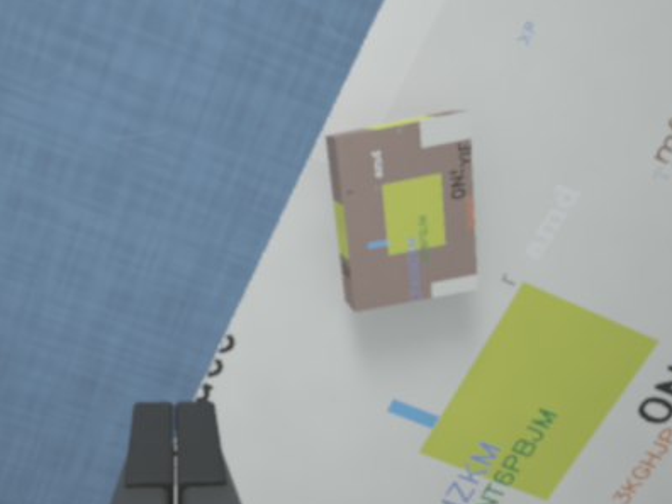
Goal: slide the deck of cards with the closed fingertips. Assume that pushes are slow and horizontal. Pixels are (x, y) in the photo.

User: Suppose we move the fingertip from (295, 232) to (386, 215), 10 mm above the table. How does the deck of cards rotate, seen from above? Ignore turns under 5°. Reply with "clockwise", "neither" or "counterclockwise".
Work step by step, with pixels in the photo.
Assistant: In the photo, it goes mostly right.
The center of mass is at (402, 213).
The push's line passes through the center of mass.
Pushing right, through the center of mass, slides it with almost no turn.
Answer: neither
